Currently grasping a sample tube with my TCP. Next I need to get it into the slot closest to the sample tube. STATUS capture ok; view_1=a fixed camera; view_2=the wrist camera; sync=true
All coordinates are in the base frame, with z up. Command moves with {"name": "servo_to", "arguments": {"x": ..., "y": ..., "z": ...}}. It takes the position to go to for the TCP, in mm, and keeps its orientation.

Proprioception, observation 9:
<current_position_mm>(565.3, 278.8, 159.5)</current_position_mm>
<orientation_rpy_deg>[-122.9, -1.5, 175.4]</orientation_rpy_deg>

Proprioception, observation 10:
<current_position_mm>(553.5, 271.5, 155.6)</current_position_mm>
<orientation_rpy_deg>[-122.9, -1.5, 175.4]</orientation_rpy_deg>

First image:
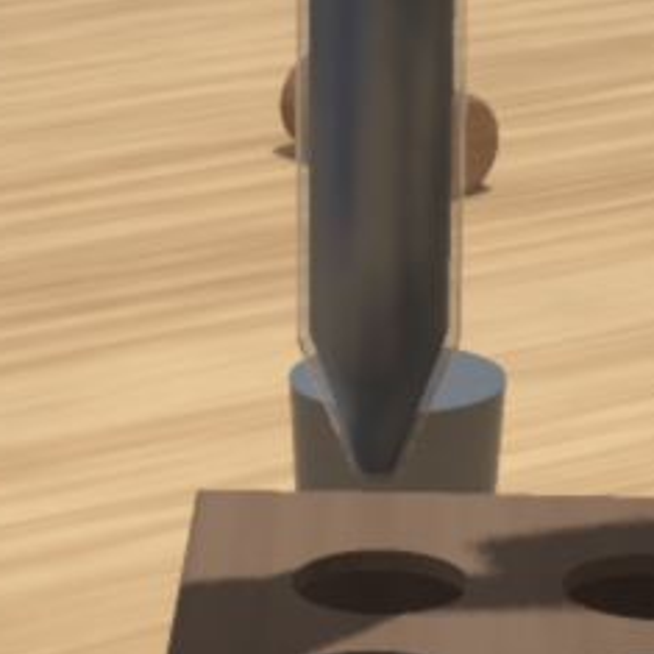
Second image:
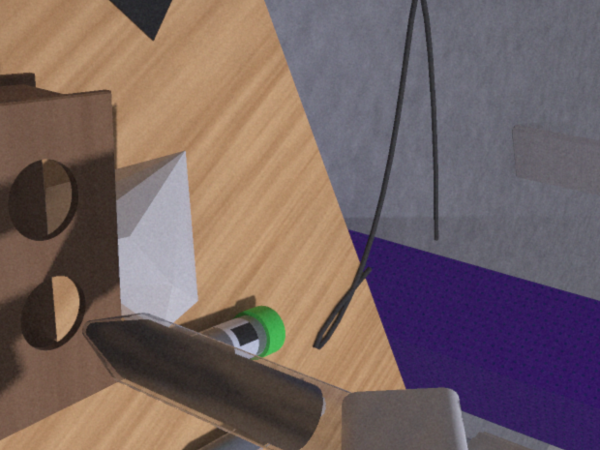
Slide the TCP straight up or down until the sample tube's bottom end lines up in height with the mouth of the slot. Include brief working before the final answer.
Now at (553.5, 271.5, 155.6)
Move by (0.0, 0.0, -10.2)
x: 553.5 + 0.0 = 553.5
y: 271.5 + 0.0 = 271.5
z: 155.6 - 10.2 = 145.4
So: {"name": "servo_to", "arguments": {"x": 553.5, "y": 271.5, "z": 145.4}}

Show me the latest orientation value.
[-122.9, -1.5, 175.4]

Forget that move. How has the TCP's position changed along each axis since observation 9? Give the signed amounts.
(-11.8, -7.3, -3.9)

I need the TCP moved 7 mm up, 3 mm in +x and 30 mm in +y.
{"name": "servo_to", "arguments": {"x": 556.5, "y": 301.5, "z": 162.6}}
